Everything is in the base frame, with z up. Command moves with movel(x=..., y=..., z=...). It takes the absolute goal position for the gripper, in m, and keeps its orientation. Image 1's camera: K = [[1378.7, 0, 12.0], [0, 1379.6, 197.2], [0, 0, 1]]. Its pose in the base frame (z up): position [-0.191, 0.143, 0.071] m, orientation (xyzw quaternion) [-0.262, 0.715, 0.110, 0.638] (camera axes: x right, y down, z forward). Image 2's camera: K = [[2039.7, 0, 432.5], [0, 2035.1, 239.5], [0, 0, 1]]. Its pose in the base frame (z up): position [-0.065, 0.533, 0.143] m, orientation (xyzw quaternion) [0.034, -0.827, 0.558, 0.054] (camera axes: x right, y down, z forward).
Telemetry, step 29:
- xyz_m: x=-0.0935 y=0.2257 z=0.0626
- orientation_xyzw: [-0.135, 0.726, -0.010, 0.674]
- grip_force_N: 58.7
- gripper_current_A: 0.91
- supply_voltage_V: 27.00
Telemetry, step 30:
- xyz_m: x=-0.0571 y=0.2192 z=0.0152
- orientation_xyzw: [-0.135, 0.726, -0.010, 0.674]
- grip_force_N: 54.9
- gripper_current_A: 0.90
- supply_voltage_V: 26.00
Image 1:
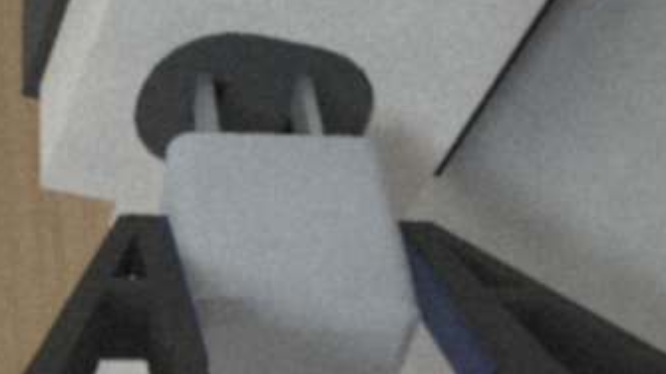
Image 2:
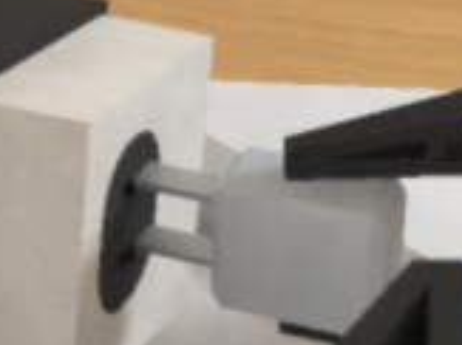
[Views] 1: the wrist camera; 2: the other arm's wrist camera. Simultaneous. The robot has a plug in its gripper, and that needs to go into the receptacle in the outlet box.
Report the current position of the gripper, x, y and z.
x=-0.0571 y=0.2192 z=0.0152

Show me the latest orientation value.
[-0.135, 0.726, -0.010, 0.674]
